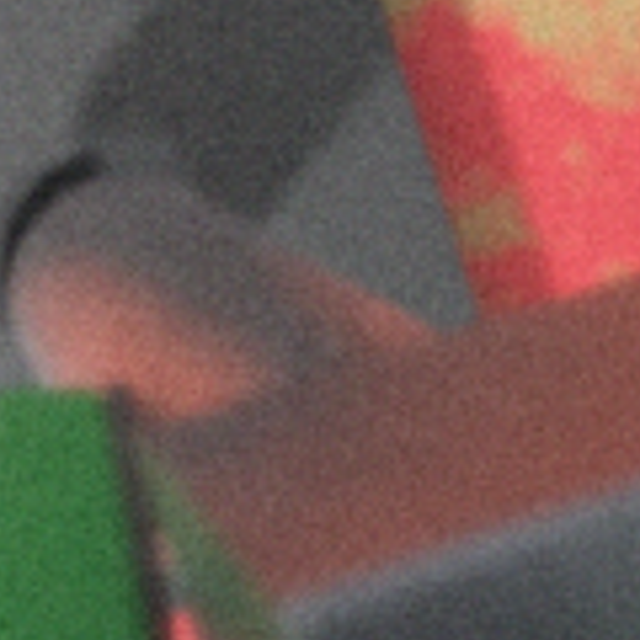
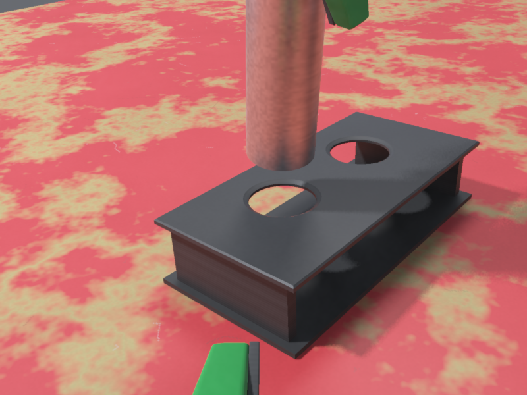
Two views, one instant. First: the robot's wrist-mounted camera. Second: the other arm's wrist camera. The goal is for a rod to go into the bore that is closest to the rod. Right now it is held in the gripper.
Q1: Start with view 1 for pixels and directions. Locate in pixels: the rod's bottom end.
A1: [129, 295]
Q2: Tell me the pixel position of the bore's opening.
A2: [116, 263]
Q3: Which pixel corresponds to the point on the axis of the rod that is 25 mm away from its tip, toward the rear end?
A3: [230, 387]
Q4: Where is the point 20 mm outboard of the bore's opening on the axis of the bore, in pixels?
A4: [137, 312]
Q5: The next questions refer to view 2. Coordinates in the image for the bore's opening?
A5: [282, 196]
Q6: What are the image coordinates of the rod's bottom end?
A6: [280, 151]
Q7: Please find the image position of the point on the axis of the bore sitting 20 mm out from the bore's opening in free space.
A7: [279, 126]
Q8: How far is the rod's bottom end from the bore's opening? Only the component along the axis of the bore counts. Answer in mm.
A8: 13.1 mm
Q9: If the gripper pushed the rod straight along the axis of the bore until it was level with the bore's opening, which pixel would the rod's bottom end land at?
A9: [282, 197]
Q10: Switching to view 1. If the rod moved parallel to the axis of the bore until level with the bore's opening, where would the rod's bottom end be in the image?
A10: [116, 264]
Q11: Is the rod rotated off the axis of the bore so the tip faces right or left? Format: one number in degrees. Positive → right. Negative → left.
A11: -9
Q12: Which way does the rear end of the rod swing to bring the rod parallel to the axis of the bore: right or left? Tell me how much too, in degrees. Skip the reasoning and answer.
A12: 9° left
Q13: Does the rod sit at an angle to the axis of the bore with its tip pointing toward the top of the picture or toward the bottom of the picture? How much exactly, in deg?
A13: 2° up
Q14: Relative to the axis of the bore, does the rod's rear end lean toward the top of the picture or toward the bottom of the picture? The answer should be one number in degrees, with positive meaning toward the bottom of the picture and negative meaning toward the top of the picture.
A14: 2
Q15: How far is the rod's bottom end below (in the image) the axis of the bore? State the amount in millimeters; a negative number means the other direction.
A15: 0.1
